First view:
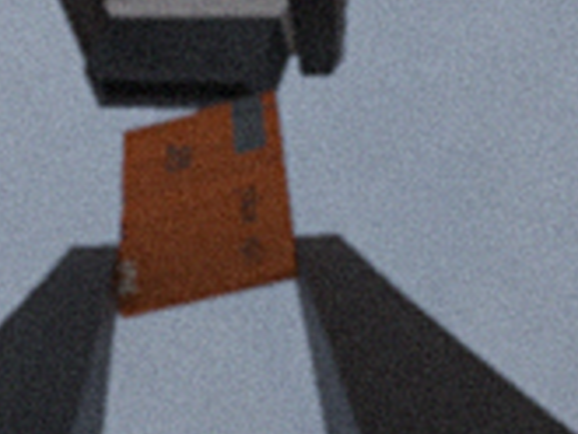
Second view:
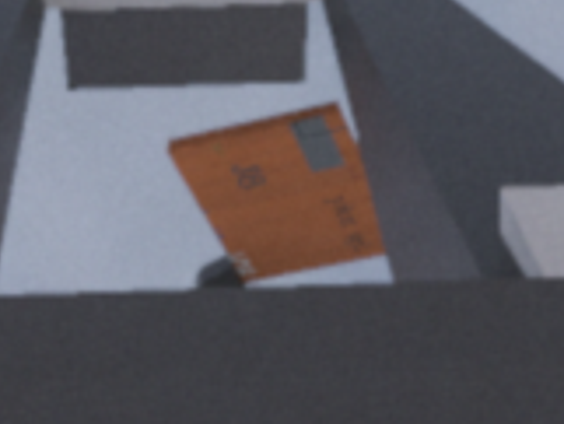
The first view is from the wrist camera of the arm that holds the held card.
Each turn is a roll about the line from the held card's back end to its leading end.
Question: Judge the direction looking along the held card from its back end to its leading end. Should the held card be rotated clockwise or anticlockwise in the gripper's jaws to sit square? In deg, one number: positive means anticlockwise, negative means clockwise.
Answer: -17
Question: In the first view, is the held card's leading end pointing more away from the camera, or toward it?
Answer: Away
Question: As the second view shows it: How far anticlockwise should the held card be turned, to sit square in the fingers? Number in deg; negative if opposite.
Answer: 17
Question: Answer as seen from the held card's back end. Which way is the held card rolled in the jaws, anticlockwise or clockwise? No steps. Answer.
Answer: Anticlockwise
